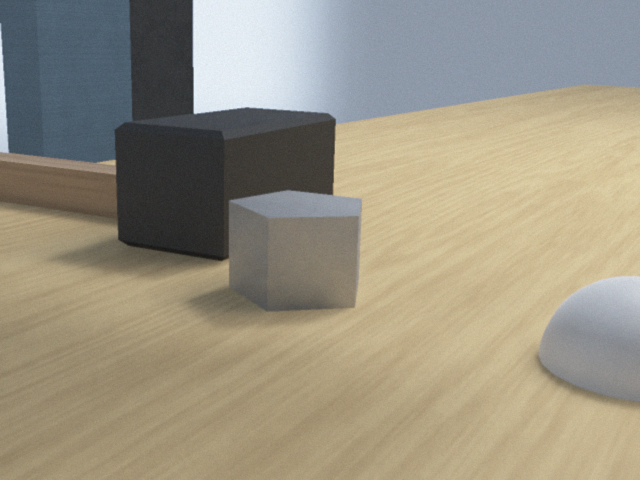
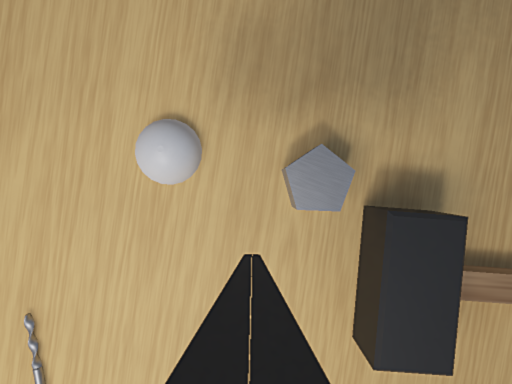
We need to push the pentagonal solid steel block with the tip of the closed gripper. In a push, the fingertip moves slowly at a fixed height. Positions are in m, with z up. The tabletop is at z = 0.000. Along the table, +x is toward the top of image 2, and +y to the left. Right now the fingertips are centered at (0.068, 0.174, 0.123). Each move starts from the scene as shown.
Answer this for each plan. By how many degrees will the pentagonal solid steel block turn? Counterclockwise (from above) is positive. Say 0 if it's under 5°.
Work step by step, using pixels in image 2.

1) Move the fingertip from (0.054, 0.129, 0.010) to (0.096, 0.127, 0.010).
Center of mass: (315, 180)
Path: (311, 242) to (313, 188)
The line of the push goes through the center of mass.
That leaves almost no lever to turn it.
Answer: 0

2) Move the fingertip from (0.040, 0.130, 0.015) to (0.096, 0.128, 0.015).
Center of mass: (315, 180)
Path: (311, 262) to (314, 187)
The line of the push goes through the center of mass.
That leaves almost no lever to turn it.
Answer: 0

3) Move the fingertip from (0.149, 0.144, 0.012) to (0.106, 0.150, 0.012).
Center of mass: (315, 180)
Path: (292, 118) to (285, 175)
Looking along the push, its line passes 0.023 m right of the center of mass.
Pushing on the right turns it counterclockwise.
Answer: 36

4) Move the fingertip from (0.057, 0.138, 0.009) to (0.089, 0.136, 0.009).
Center of mass: (315, 180)
Path: (300, 238) to (301, 196)
Looking along the push, its line passes 0.009 m left of the center of mass.
Pushing on the left turns it clockwise.
Answer: -6

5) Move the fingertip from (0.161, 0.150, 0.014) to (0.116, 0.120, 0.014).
Center of mass: (315, 180)
Path: (284, 101) to (324, 162)
Looking along the push, its line passes 0.014 m left of the center of mass.
Pushing on the left turns it clockwise.
Answer: -36
